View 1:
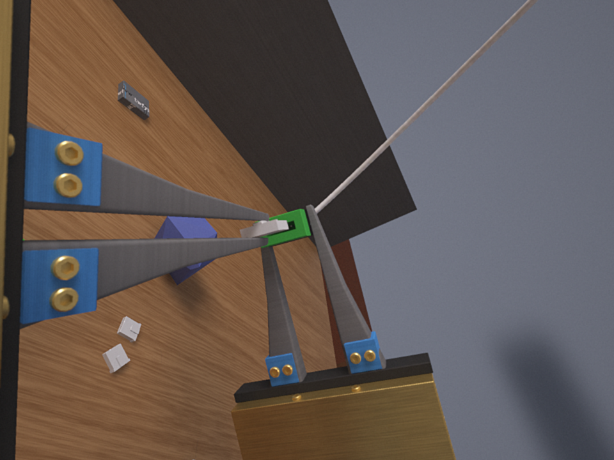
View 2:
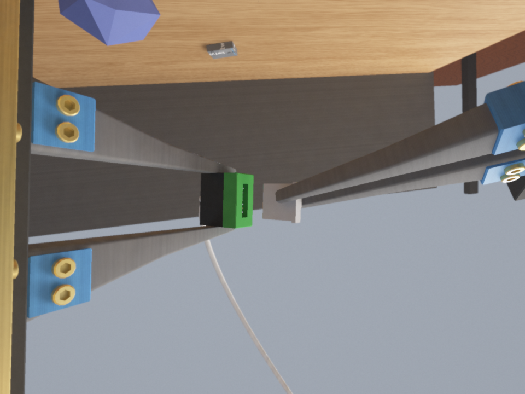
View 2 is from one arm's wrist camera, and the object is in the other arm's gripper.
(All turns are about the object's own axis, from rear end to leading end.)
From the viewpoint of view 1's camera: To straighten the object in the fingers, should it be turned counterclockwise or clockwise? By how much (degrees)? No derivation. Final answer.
Clockwise, 18°

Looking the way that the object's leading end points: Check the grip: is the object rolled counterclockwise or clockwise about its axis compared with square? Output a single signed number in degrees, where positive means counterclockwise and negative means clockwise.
18

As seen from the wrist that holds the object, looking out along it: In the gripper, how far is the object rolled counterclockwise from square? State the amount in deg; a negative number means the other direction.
18
